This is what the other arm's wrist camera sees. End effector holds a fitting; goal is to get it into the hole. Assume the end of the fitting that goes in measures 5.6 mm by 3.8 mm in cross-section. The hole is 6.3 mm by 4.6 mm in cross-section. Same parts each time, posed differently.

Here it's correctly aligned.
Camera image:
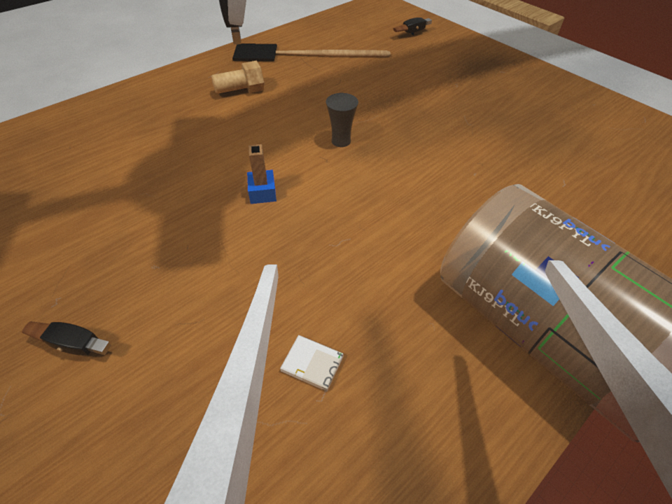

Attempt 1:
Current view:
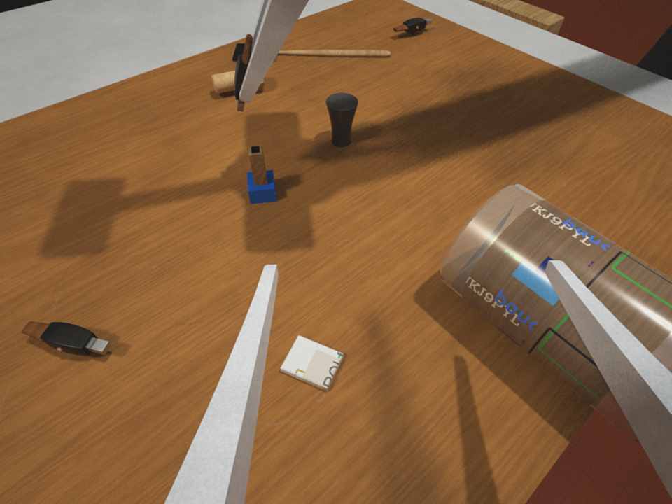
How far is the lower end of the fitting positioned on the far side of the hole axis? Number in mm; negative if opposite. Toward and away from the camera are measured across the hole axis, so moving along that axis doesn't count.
16.9
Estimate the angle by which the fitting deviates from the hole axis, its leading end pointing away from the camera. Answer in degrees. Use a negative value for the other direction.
5.1
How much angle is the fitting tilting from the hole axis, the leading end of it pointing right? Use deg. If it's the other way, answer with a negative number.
-15.1
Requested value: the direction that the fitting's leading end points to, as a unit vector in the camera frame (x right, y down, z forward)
[-0.29, 0.59, 0.75]

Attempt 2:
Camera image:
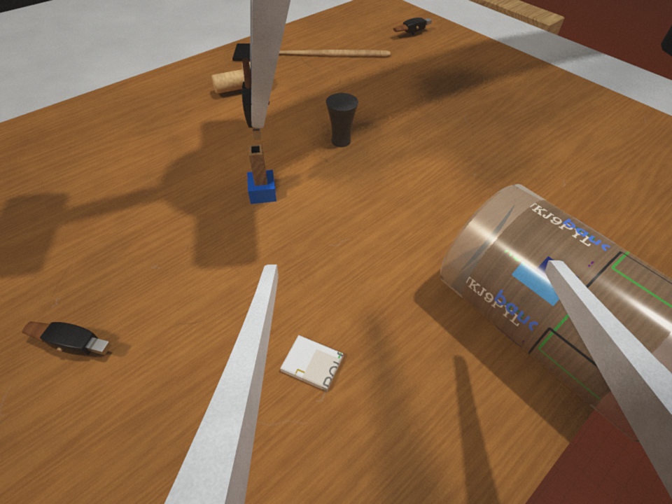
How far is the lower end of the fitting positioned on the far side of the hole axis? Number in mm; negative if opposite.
-2.5
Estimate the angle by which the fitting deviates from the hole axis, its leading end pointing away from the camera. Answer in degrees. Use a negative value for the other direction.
-6.1
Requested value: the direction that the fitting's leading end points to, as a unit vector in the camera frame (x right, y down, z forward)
[0.01, 0.71, 0.70]

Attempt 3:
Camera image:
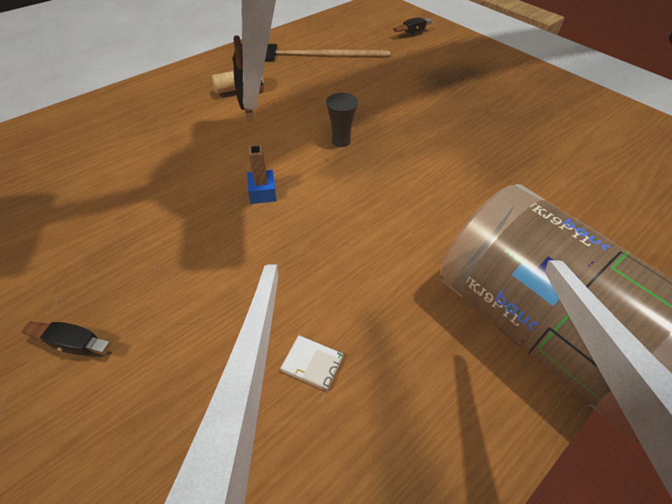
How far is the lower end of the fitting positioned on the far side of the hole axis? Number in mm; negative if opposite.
-4.8
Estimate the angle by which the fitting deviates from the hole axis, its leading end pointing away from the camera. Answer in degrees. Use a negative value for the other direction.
0.0
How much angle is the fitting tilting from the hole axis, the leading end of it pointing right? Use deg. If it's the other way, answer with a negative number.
0.0
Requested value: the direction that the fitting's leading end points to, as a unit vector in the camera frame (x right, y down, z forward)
[-0.02, 0.63, 0.77]

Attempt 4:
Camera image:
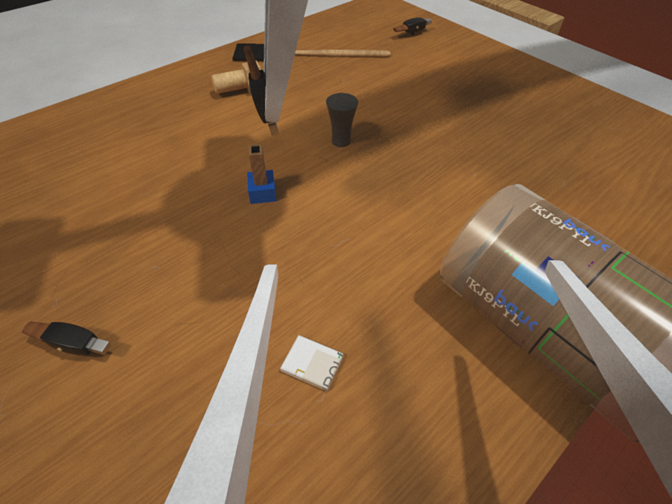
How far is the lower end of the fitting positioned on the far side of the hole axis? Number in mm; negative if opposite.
-24.4
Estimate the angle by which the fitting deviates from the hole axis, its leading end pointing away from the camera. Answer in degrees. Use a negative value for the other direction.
-4.8
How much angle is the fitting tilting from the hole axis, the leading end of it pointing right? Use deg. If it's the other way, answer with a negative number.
10.2
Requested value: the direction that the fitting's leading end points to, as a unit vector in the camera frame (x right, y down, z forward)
[0.17, 0.66, 0.73]

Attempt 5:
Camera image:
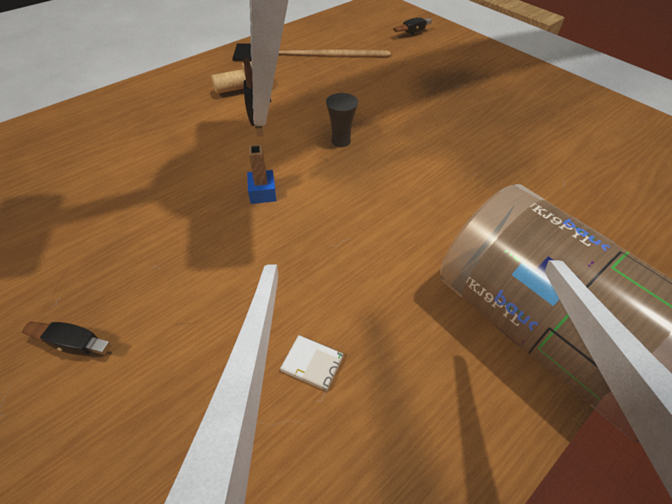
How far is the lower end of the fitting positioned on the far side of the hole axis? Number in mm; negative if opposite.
-1.3
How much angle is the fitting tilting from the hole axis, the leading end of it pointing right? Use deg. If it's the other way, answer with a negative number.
1.5
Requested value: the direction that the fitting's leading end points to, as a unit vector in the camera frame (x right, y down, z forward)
[0.01, 0.63, 0.78]

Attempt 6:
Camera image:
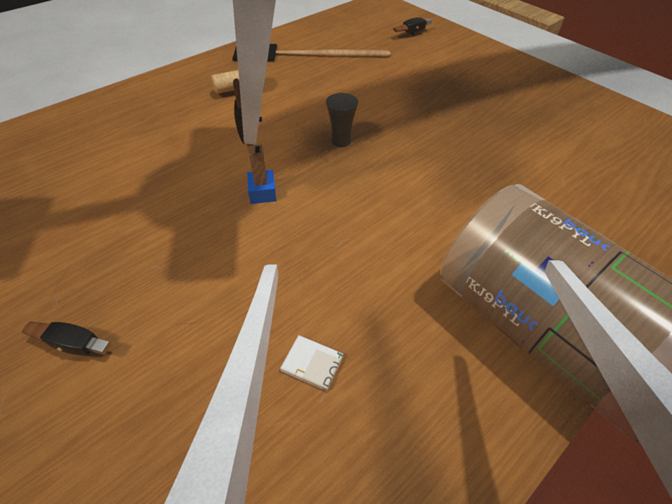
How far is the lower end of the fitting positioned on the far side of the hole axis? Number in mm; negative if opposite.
-4.7
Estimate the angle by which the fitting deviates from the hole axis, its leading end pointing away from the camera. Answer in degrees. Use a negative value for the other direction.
0.1
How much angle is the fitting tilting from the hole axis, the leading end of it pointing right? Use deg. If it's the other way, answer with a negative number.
2.6
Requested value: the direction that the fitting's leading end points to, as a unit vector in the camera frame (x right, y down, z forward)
[0.03, 0.62, 0.78]

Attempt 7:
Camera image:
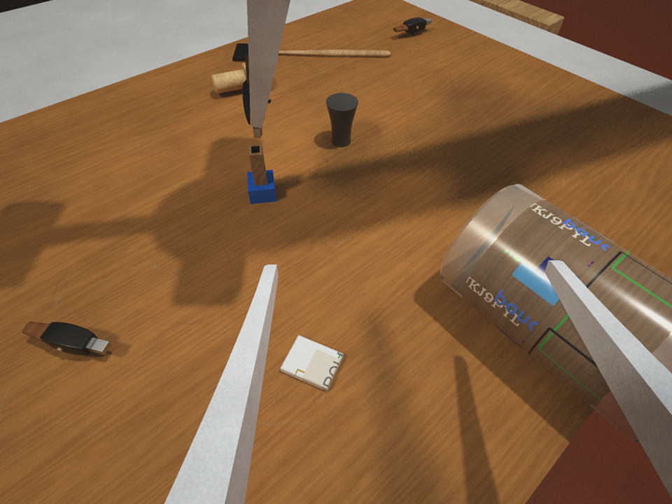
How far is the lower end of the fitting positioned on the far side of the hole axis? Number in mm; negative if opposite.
-2.9
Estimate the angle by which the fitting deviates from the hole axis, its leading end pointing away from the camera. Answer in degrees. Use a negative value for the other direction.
-10.7
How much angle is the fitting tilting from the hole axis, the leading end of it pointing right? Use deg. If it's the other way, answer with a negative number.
-1.7
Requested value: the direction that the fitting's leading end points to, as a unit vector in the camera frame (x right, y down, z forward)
[0.00, 0.77, 0.64]
